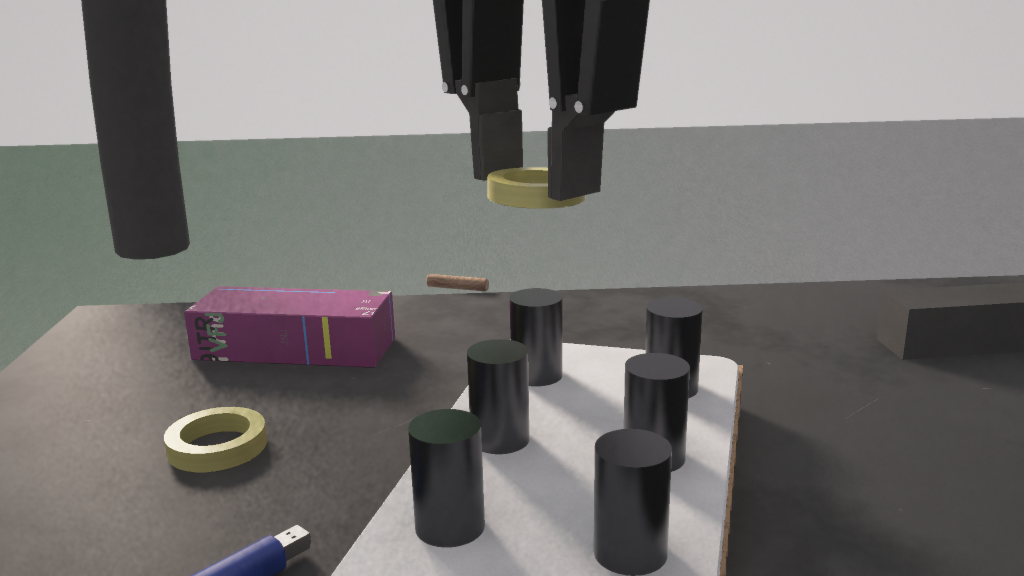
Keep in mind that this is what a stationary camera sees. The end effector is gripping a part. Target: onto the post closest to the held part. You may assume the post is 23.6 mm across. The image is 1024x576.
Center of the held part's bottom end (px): (536, 197)
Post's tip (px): (535, 297)
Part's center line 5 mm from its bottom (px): (536, 186)
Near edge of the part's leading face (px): (536, 208)
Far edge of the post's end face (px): (535, 288)
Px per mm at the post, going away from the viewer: 0.8
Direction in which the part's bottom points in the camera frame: [-0.01, 0.95, 0.31]
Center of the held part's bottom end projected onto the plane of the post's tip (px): (537, 283)
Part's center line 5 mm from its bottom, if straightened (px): (536, 186)
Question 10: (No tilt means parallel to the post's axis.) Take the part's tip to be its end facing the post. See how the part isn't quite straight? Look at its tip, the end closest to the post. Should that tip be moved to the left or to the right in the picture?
Right
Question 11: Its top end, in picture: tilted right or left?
right
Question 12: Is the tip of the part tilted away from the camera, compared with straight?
No
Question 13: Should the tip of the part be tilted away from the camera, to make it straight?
Yes
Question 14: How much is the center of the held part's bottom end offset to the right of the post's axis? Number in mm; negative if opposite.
0.9
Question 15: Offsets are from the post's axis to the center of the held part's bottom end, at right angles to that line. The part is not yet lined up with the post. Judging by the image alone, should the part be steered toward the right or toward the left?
Toward the left
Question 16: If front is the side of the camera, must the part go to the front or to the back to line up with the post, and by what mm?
To the front, 17.6 mm.
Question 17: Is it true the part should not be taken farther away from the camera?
Yes
